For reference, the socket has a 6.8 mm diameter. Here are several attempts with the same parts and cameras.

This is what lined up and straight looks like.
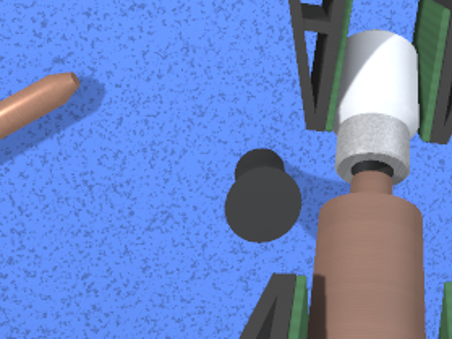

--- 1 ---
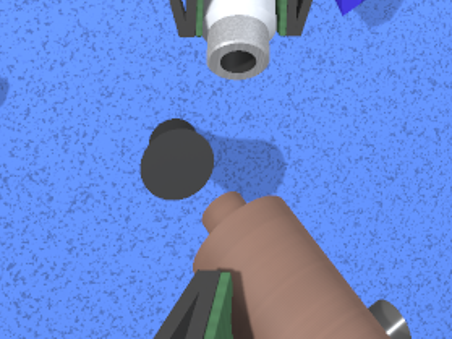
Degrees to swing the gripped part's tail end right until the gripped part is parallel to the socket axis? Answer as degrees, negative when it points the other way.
-31.7

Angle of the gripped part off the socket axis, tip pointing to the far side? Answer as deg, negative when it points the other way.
5.7

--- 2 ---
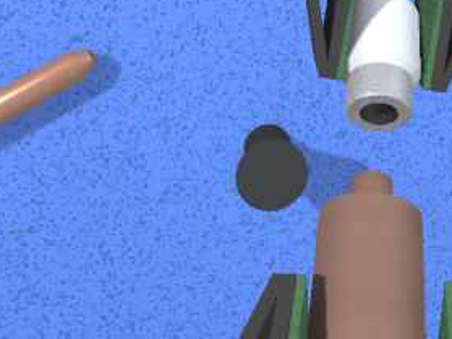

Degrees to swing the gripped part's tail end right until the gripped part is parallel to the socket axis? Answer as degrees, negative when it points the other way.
0.0

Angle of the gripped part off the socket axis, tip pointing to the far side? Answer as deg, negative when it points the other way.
0.0

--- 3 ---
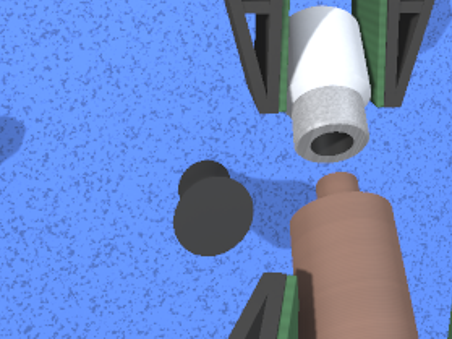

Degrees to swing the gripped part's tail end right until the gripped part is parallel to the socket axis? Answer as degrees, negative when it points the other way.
-0.9

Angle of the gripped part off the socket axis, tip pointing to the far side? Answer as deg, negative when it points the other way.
0.2

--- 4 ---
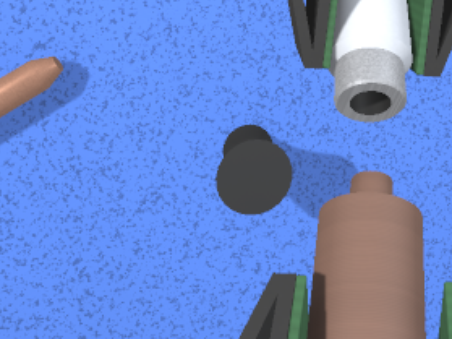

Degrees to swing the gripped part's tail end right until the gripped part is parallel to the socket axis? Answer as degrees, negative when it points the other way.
3.7

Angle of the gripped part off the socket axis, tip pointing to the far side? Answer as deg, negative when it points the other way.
0.3

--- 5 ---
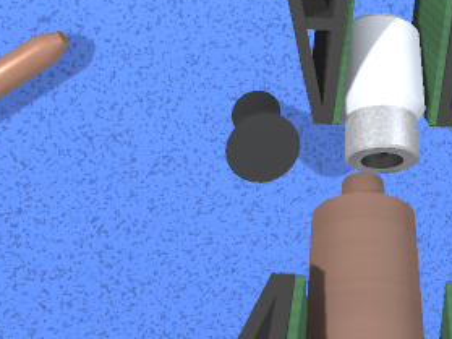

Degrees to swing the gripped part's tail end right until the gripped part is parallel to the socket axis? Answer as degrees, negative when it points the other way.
0.0

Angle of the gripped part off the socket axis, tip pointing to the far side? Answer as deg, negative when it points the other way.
10.3

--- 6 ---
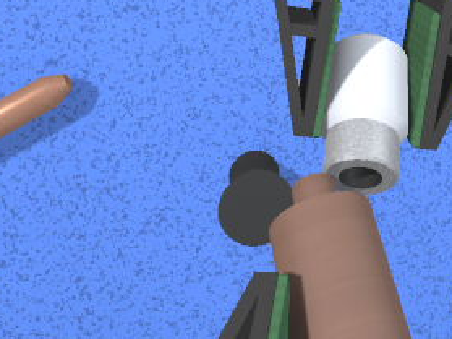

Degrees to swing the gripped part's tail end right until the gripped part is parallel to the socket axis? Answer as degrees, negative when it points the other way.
-18.7

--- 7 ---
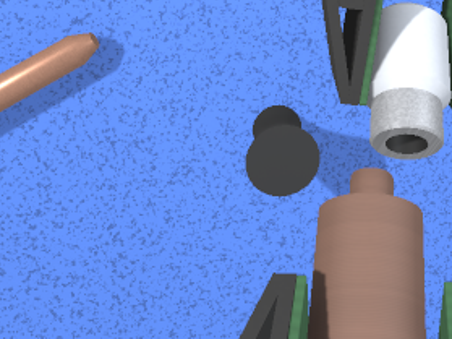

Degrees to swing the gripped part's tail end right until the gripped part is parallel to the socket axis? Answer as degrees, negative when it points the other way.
-0.1

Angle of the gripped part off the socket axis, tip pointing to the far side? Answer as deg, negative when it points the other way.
0.4
